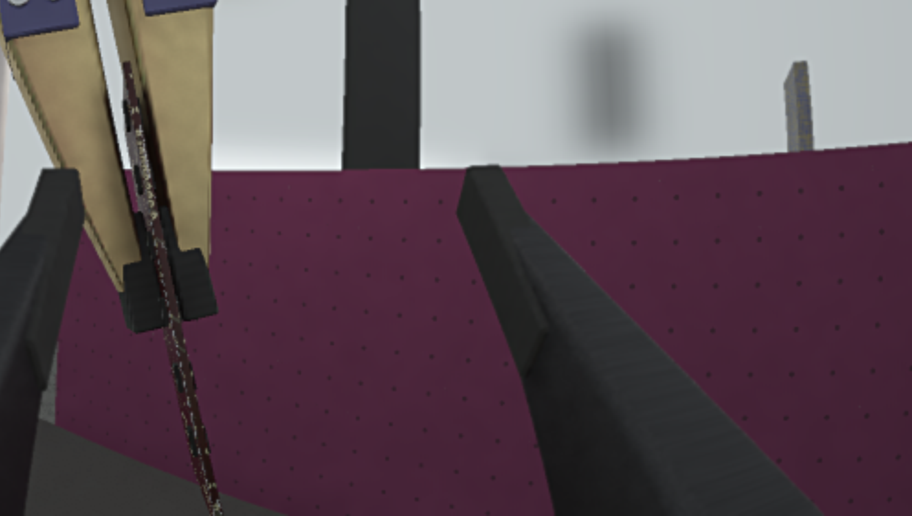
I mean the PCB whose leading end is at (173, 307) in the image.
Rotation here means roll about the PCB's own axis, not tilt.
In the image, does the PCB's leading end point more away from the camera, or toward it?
Toward
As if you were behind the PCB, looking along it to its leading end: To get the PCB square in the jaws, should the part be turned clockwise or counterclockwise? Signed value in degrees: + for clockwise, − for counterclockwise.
2
